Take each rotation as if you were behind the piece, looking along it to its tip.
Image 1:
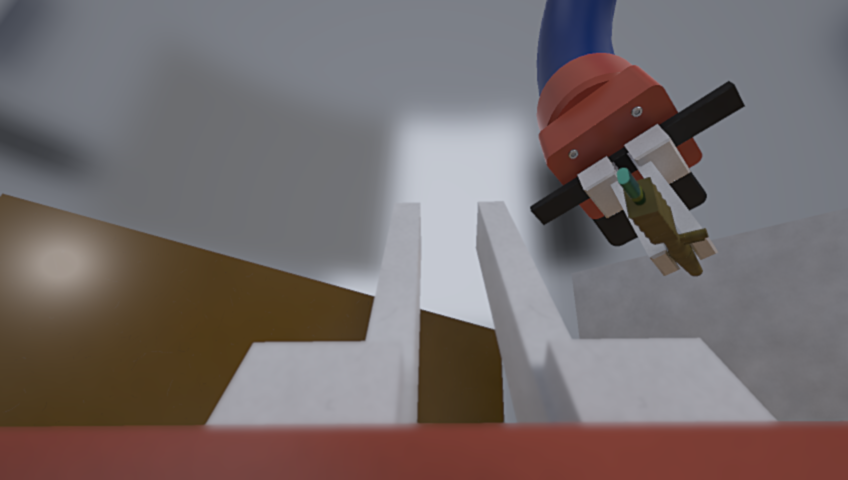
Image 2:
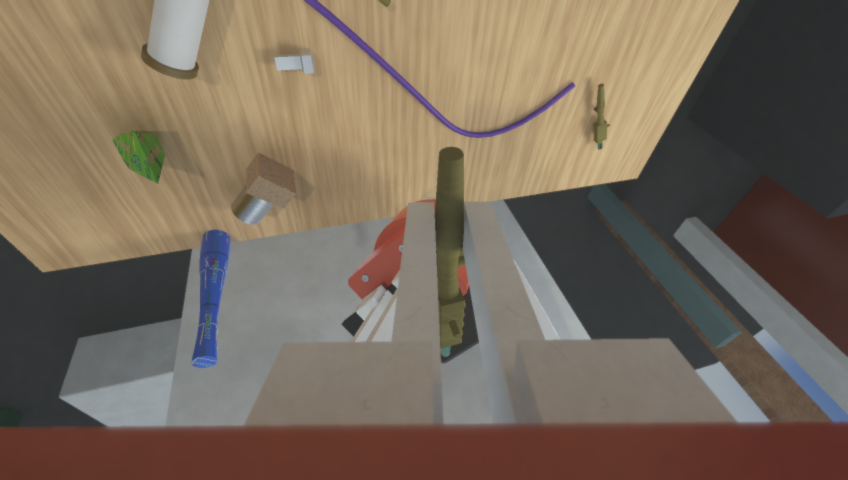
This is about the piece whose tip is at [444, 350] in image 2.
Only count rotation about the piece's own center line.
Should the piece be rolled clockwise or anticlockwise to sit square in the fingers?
clockwise
